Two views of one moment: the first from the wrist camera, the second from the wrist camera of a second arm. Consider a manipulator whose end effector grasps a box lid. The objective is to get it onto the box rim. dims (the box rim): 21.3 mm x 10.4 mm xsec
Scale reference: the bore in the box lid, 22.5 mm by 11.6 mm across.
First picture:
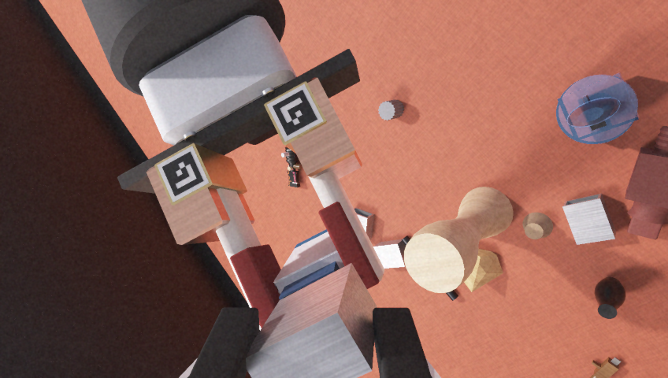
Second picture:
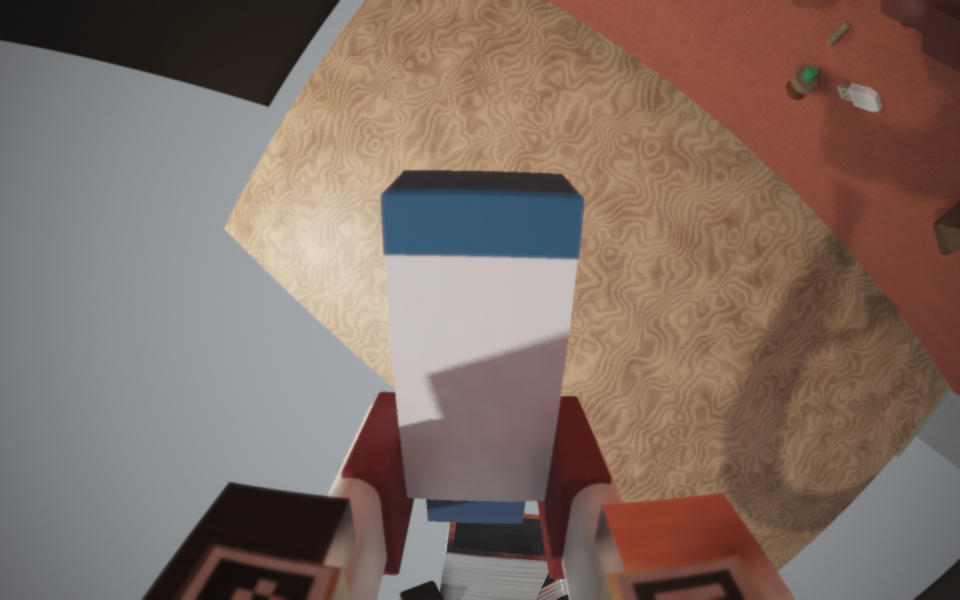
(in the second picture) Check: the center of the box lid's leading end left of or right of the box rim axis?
Right
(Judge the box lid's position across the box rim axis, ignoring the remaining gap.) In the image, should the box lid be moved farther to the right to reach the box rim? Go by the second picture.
No
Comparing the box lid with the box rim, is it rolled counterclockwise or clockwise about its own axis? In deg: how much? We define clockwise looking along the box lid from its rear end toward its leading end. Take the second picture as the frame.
2.4° counterclockwise
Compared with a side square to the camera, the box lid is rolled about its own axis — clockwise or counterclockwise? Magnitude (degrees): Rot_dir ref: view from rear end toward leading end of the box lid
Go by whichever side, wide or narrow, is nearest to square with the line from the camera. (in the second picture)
10.6° clockwise
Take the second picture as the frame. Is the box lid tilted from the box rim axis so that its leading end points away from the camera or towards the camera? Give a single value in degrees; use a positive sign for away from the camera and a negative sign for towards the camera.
-0.4
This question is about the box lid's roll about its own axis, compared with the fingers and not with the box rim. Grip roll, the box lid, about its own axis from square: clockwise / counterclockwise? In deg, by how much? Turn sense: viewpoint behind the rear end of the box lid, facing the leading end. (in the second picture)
30.5° counterclockwise
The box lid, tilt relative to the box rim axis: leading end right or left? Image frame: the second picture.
Right
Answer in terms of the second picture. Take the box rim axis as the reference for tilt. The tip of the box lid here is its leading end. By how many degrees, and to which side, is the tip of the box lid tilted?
5.9° to the right
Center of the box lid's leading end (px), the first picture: [327, 302]
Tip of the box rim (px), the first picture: [313, 297]
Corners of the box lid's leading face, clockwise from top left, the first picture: [279, 299], [351, 262], [376, 305], [304, 340]
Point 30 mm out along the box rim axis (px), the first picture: [301, 339]
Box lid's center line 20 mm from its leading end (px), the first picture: [315, 336]
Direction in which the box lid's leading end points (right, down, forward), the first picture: [0.14, -0.15, 0.98]
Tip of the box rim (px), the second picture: [475, 505]
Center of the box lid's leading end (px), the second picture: [500, 533]
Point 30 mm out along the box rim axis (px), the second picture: [474, 571]
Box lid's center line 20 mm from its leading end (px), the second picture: [489, 572]
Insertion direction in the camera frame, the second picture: [0.02, -0.90, -0.43]
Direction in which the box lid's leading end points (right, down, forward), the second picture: [0.12, -0.89, -0.44]
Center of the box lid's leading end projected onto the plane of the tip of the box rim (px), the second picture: [502, 505]
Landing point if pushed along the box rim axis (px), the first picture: [329, 289]
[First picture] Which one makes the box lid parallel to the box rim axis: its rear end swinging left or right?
Right
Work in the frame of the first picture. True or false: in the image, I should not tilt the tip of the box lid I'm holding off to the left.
False
